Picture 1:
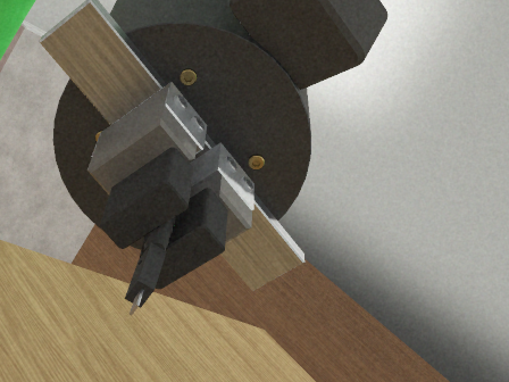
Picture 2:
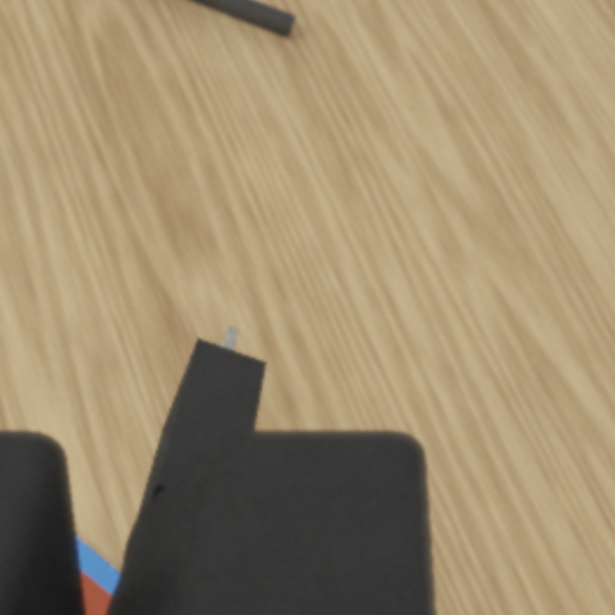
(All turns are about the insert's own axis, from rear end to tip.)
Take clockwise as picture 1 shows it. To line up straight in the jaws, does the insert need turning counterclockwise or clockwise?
Clockwise

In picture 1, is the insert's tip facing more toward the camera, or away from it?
Toward

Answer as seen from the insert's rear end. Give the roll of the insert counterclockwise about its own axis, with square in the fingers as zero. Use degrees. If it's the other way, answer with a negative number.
-21.5
